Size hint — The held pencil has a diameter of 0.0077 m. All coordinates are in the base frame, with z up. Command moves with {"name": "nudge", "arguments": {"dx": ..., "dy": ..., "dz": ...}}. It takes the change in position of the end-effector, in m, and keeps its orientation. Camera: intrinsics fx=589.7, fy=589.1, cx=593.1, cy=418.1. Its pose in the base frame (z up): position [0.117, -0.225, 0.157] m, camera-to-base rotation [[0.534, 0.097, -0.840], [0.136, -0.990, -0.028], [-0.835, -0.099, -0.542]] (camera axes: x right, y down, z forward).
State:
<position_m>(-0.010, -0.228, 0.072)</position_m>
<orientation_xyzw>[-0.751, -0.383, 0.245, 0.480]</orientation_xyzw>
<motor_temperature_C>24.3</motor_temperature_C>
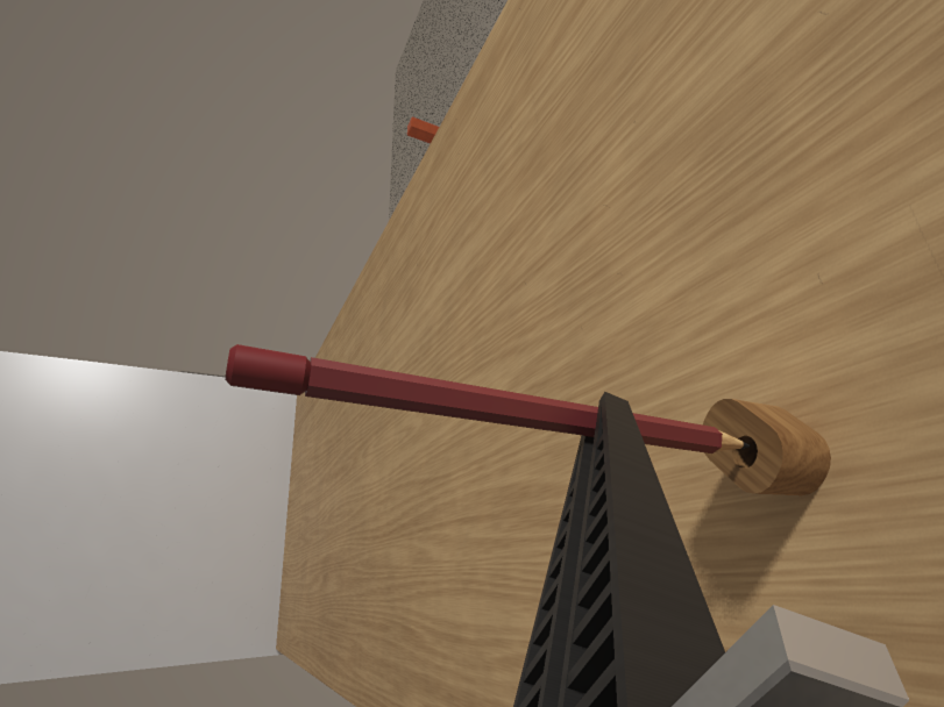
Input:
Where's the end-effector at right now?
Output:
(-0.010, -0.228, 0.072)

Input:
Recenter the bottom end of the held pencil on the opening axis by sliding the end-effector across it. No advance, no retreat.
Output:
{"name": "nudge", "arguments": {"dx": -0.001, "dy": -0.002, "dz": 0.000}}

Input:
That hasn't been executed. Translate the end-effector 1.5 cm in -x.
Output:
{"name": "nudge", "arguments": {"dx": -0.015, "dy": 0.000, "dz": 0.000}}
